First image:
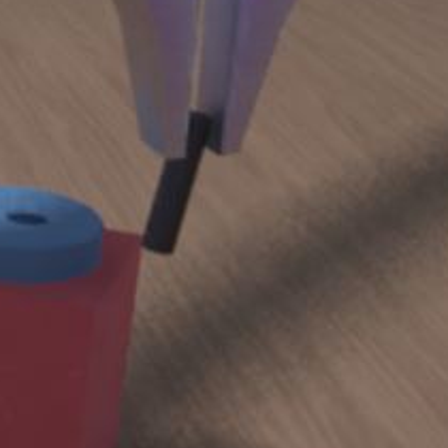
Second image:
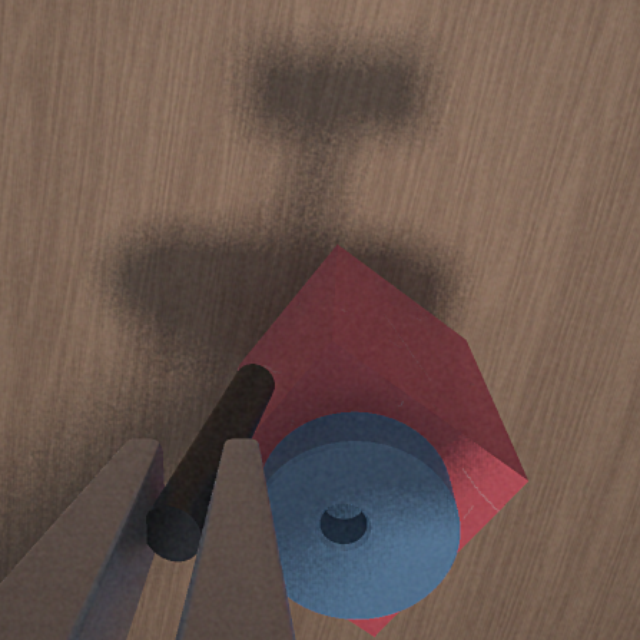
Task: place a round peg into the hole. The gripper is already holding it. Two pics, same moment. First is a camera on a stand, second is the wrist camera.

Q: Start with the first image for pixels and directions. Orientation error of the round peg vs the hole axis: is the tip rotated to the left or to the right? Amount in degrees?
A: Left, 8 deg

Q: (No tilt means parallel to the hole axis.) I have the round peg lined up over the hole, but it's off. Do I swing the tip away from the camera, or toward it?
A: Away from the camera.

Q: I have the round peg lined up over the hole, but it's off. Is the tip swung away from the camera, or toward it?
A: Toward the camera.

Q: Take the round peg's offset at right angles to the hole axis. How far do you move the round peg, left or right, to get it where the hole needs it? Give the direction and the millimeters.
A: 34 mm left

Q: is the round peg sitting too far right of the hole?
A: yes

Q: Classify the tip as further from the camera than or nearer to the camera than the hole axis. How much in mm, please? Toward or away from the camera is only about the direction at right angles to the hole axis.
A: Nearer, 27 mm
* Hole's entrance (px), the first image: x=27, y=216
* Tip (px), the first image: x=157, y=248
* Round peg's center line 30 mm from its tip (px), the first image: x=190, y=135
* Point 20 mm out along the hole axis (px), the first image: x=35, y=145
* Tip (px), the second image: x=254, y=383
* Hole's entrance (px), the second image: x=343, y=527
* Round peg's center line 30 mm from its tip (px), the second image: x=189, y=502
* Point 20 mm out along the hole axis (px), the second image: x=342, y=623
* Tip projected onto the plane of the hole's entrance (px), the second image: x=258, y=369
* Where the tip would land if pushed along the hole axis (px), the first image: x=154, y=266

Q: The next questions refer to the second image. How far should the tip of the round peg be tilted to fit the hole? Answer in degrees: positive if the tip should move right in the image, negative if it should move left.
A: -8°

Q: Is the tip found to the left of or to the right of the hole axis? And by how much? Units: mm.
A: Left, 23 mm

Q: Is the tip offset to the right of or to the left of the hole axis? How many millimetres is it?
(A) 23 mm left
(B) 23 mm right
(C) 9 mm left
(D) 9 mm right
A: A
